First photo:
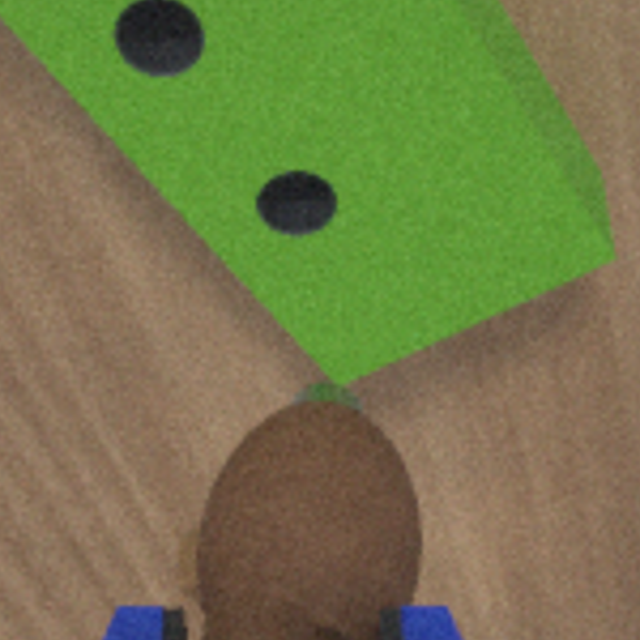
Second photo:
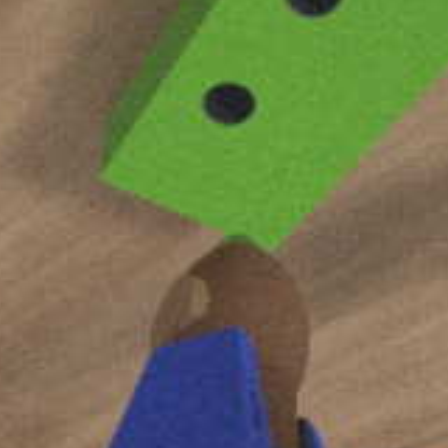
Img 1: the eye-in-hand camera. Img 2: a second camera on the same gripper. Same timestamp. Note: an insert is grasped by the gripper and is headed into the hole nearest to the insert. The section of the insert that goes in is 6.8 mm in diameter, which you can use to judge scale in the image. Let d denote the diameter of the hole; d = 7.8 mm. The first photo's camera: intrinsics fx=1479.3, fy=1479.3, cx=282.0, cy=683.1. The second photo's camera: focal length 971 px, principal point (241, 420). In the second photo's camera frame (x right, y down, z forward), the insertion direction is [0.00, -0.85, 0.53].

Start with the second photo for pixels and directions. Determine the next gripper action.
Tilt the insert's rear end 7° away from the camera, pivoting on its tip. Shift the insert 1.5 mm left and 2.2 mm toward the camera. Then guide it straight in.
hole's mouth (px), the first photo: (296, 204)
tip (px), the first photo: (327, 408)
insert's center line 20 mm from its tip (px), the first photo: (306, 577)
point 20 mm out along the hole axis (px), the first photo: (297, 346)
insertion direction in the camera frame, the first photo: [0.00, -0.85, 0.53]
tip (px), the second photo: (238, 251)
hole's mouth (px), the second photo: (229, 104)
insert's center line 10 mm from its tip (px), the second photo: (237, 300)
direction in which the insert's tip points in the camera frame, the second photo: [0.01, -0.78, 0.62]
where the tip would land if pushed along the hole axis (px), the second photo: (238, 116)
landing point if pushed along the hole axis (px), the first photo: (322, 201)
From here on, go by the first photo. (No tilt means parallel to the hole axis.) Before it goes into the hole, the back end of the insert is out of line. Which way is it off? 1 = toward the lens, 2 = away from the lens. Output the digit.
1
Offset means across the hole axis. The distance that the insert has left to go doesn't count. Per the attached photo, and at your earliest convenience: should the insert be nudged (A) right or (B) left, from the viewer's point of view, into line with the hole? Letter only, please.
B
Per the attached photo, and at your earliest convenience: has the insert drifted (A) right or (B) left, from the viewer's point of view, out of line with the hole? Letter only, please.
A
